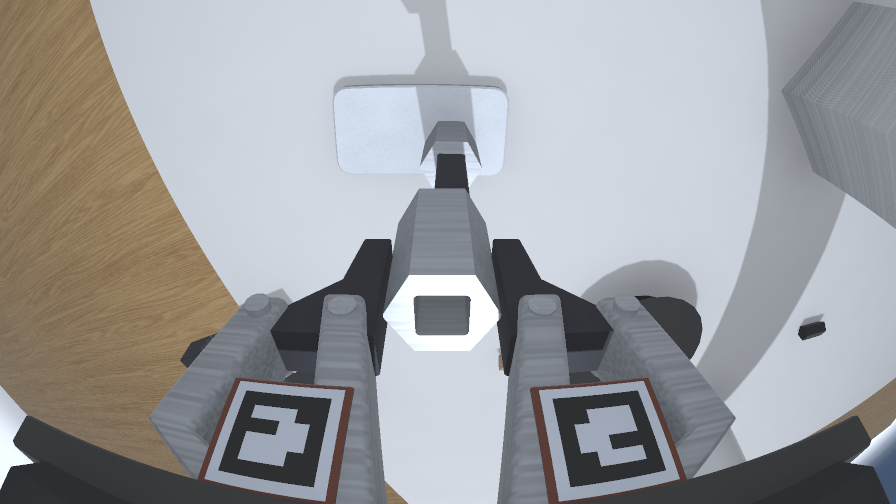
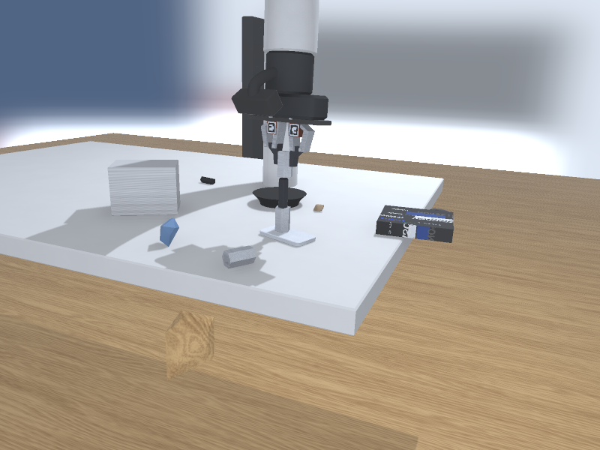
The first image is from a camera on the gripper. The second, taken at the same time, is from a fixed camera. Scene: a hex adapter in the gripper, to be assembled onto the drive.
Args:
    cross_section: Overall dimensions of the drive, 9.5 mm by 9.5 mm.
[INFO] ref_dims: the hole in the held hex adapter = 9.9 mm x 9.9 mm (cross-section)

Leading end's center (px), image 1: (442, 222)
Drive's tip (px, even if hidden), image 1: (451, 220)
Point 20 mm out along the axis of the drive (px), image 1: (452, 264)
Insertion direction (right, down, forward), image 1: [0.02, -0.53, 0.85]
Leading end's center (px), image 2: (284, 176)
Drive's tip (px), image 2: (283, 177)
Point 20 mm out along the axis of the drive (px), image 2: (283, 163)
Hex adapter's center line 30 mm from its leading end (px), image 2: (285, 154)
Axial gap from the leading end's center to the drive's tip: 2.1 mm
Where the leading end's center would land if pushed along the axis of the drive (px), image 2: (284, 178)
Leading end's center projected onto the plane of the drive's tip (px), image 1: (442, 218)

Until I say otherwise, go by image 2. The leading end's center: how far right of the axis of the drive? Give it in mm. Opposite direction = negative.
1.3

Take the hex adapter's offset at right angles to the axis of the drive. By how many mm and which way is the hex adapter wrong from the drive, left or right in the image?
1.3 mm right

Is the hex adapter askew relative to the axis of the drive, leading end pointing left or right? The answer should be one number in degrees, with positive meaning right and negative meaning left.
-1

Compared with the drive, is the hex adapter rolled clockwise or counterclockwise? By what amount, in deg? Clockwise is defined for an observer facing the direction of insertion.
Counterclockwise, 1°

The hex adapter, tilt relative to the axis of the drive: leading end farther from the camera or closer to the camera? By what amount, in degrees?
Closer, 3°

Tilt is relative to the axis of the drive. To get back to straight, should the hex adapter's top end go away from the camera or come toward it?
Toward

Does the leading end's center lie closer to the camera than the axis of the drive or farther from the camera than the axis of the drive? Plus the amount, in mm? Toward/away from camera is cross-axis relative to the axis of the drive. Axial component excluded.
Closer, 2.0 mm

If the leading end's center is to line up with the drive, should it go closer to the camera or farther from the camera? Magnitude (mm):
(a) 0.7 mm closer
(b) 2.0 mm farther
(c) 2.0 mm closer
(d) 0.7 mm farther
b
